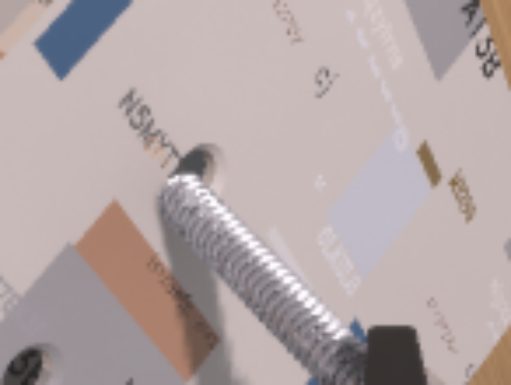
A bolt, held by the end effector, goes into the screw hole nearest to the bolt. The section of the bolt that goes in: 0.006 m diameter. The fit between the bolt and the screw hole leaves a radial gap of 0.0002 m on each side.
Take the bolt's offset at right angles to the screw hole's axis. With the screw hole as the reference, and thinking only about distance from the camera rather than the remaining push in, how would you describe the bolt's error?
Closer to the camera than the target
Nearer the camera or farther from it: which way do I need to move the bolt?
Farther from it.
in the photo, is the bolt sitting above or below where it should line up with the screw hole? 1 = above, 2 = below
2
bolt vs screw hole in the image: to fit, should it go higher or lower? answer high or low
high
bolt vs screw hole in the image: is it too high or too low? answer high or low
low
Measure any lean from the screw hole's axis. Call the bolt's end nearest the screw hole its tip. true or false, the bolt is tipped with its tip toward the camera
false
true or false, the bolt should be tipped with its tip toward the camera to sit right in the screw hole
true
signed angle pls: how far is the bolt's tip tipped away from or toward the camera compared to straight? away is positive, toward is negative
+6°
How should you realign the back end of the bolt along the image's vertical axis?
Tilt it up
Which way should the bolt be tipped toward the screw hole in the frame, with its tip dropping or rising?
dropping
